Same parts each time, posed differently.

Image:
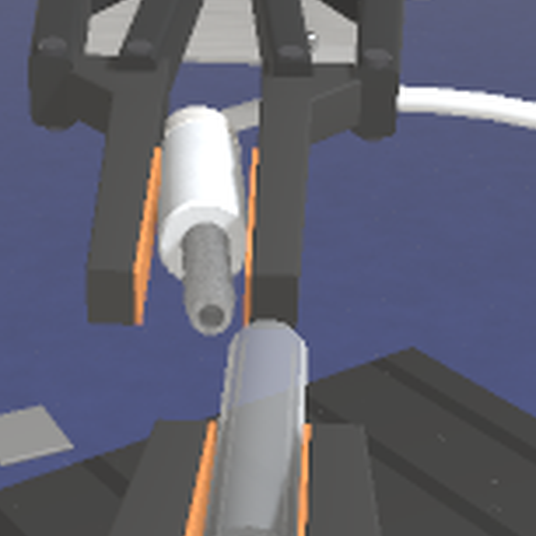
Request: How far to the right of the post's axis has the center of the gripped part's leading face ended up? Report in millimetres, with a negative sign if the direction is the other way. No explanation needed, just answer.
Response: 7.2

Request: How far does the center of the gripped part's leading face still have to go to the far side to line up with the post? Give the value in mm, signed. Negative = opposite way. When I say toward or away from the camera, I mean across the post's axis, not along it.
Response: -6.3
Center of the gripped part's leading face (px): (268, 353)
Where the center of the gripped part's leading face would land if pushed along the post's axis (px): (267, 350)

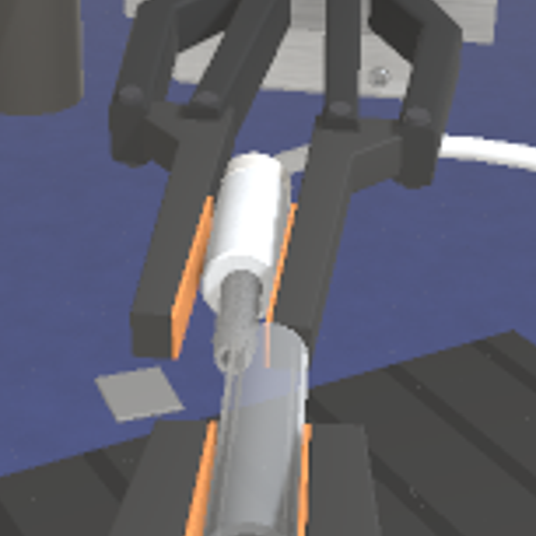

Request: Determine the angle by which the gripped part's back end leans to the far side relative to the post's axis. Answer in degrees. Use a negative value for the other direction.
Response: -3

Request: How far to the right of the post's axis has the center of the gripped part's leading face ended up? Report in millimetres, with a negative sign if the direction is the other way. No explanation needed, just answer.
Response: 5.3

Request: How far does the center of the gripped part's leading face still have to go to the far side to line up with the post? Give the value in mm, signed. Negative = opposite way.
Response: 17.9
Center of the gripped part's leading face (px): (268, 356)
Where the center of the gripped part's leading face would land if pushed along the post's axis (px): (276, 264)

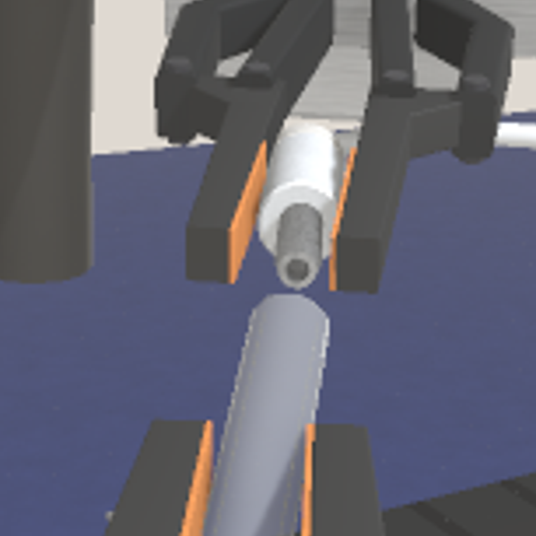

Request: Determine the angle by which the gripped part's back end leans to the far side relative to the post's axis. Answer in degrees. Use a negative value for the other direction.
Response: 20

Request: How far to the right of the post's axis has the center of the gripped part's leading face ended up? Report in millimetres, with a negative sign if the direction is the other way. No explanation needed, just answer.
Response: -0.3

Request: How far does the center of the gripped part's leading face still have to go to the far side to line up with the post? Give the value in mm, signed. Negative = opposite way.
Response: -1.5
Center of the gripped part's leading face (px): (290, 322)
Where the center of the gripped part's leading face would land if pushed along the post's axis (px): (294, 279)
